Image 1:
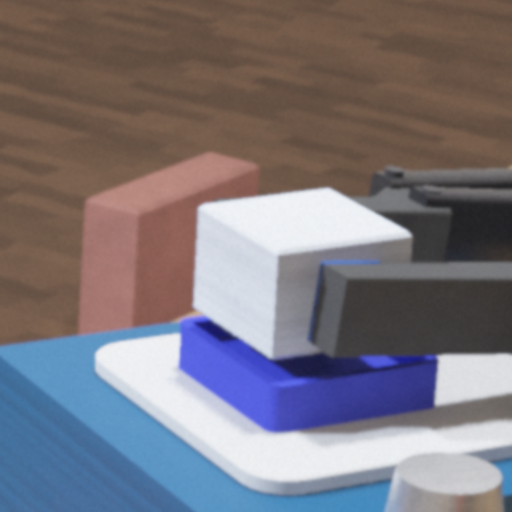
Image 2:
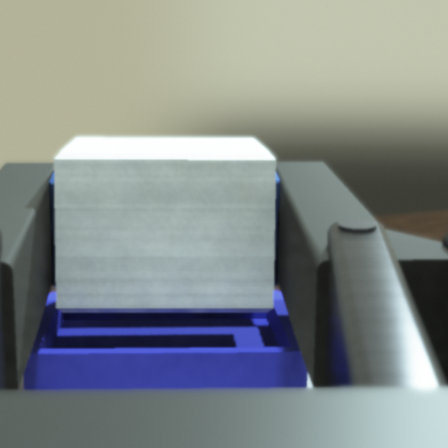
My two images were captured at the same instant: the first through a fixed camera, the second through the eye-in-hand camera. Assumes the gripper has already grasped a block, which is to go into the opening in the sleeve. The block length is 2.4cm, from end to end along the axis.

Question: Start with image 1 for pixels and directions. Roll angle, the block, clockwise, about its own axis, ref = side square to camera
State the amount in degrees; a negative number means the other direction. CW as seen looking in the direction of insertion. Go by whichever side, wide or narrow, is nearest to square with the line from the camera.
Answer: -32
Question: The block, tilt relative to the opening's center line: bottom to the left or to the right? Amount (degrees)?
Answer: 1° right
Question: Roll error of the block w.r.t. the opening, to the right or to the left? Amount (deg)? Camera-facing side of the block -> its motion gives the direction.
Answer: 0°
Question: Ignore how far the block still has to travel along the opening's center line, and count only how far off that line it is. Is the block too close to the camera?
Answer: Yes.
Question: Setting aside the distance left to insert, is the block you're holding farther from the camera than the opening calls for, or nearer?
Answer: Nearer
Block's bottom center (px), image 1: (298, 325)
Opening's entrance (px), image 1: (308, 340)
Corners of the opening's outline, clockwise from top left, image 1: (191, 322), (336, 301), (428, 358), (278, 381)
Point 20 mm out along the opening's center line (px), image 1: (315, 250)
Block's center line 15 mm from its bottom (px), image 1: (302, 257)
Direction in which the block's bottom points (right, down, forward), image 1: [-0.05, 0.96, 0.28]
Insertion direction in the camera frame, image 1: [-0.06, 0.96, 0.28]
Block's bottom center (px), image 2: (164, 291)
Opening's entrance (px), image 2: (165, 318)
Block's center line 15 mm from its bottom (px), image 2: (165, 199)
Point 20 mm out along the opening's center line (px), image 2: (164, 194)
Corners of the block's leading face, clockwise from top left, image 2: (78, 273), (251, 273), (267, 312), (62, 312)
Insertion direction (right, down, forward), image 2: [0.00, 0.99, 0.17]
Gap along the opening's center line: 3.8 mm
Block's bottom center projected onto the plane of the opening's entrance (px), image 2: (165, 313)
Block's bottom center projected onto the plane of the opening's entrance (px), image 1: (297, 342)
